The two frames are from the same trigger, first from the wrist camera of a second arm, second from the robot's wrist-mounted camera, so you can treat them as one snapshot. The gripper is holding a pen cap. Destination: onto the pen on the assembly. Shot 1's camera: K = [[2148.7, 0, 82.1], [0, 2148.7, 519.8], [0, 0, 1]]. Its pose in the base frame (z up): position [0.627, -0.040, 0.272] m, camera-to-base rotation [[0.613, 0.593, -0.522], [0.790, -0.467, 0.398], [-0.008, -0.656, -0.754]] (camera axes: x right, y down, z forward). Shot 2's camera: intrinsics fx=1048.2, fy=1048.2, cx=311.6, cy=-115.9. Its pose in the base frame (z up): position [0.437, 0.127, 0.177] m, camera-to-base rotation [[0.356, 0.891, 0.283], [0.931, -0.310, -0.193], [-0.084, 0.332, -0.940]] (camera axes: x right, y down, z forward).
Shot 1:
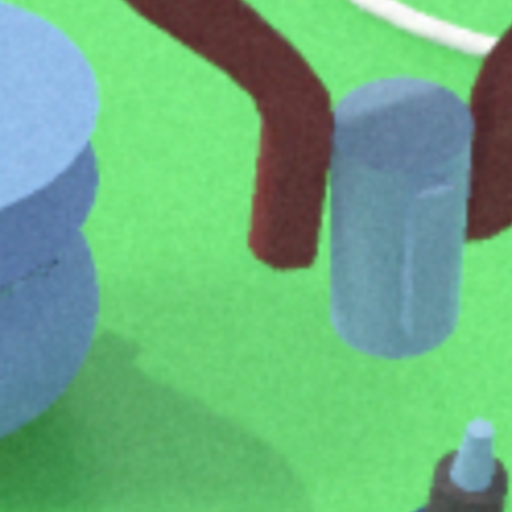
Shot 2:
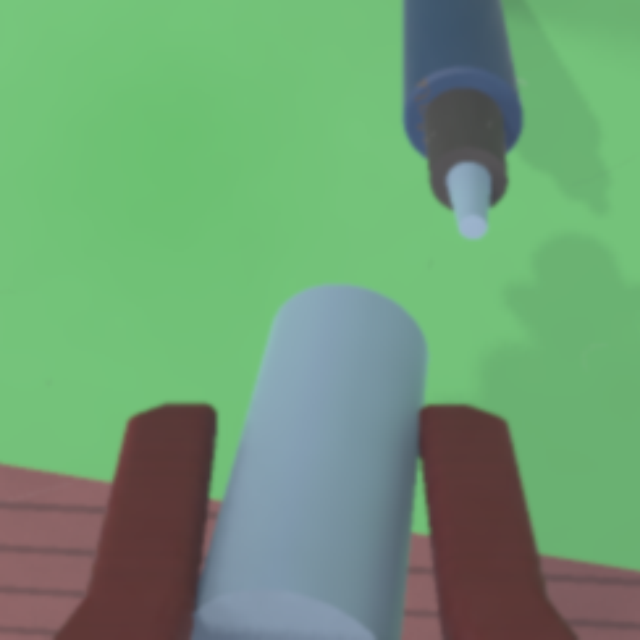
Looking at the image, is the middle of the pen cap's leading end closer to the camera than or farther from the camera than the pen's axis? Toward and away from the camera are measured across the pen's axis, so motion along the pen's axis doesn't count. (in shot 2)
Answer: closer
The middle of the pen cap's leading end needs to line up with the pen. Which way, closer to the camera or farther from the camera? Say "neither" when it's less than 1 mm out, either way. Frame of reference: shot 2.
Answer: farther
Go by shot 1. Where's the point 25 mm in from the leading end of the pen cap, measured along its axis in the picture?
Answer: [400, 151]
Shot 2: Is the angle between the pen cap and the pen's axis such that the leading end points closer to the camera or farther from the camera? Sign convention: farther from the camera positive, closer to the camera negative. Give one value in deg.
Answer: -1.4
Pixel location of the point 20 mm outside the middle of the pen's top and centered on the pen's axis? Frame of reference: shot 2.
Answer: [485, 362]
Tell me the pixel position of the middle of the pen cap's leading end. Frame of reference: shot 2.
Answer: [349, 345]
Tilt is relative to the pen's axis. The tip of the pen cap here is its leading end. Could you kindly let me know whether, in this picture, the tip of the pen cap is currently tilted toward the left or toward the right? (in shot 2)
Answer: The tip is tilted toward the right.
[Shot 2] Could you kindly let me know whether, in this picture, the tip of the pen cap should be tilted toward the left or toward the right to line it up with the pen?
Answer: The tip should be tilted toward the left.
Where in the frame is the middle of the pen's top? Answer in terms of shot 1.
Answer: [480, 428]
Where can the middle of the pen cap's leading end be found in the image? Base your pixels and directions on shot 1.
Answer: [394, 312]
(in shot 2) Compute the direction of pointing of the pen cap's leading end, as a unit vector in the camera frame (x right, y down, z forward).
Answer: [0.18, -0.36, 0.92]
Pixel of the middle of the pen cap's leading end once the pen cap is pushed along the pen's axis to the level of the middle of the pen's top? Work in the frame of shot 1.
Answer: [376, 438]
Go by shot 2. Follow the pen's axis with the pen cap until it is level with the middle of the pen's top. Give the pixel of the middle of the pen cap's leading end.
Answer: [358, 204]
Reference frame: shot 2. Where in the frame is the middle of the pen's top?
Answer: [473, 227]
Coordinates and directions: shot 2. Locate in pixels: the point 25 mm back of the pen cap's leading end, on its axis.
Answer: [298, 610]
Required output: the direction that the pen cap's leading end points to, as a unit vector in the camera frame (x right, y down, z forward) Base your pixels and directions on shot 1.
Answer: [0.09, 0.61, 0.79]
